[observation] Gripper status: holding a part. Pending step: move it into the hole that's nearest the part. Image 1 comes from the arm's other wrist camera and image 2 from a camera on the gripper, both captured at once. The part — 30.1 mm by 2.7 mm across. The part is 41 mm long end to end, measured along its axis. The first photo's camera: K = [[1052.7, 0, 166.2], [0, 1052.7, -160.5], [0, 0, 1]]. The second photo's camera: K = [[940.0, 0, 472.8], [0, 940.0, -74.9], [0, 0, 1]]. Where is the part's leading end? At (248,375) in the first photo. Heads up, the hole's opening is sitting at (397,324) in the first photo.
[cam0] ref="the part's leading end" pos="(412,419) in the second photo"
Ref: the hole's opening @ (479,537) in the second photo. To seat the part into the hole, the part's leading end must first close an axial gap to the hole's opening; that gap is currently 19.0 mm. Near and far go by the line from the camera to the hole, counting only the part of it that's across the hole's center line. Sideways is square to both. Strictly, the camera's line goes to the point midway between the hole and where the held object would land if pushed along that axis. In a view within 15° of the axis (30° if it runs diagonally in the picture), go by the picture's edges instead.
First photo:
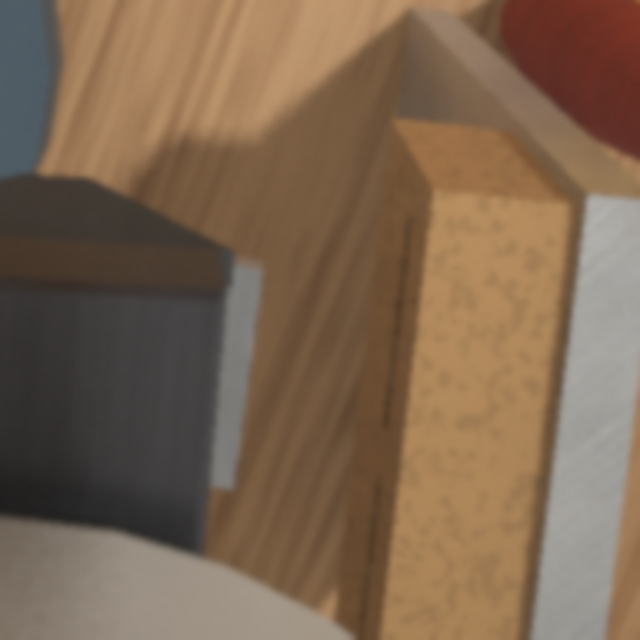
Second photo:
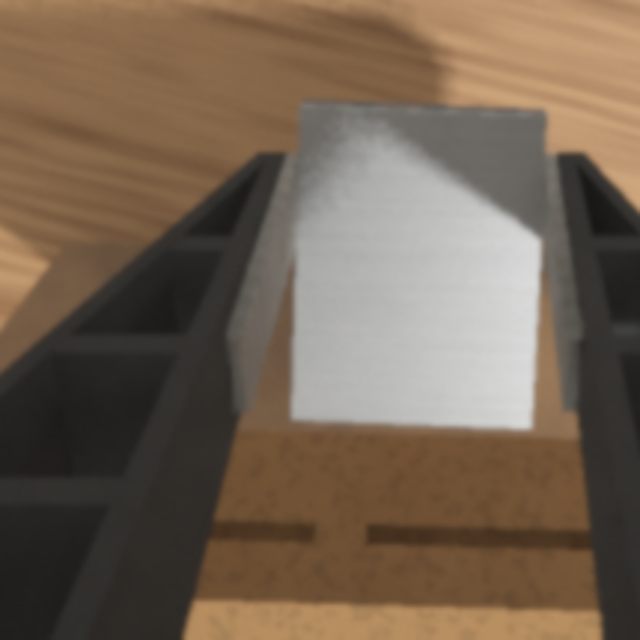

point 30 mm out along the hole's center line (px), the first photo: (174,300)
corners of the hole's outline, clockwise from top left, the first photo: (408,209), (412,218), (386,441), (382,427)
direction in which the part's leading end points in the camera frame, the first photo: [0.98, 0.13, -0.16]
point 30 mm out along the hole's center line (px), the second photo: (483,343)
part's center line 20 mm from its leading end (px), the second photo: (418,268)
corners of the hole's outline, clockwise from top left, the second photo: (366,524), (593,530), (595,550), (363,544)
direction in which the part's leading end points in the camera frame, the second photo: [-0.04, 0.99, 0.10]
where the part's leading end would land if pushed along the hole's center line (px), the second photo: (412,539)
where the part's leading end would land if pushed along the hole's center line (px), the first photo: (390,391)

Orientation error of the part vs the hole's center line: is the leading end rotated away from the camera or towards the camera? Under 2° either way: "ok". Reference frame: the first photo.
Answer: towards

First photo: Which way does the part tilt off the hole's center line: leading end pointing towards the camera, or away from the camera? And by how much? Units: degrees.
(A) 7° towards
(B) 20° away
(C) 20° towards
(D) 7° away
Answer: A

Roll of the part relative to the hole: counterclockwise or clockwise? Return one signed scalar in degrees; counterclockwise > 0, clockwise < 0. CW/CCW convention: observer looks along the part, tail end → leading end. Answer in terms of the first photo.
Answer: 1

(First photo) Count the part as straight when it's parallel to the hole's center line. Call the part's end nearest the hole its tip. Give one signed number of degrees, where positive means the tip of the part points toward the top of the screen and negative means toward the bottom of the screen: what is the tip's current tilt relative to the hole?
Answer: -5

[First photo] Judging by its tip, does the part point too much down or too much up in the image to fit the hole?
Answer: down

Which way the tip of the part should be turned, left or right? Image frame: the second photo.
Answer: It should be turned to the right.

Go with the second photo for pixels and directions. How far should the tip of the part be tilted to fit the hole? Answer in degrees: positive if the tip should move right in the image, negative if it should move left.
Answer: +2°

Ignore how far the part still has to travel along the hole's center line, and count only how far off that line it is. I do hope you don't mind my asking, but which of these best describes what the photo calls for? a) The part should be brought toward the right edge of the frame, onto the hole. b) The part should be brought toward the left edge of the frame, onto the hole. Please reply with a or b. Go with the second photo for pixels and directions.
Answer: a

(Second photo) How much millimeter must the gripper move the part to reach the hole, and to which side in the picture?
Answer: 8.9 mm to the right
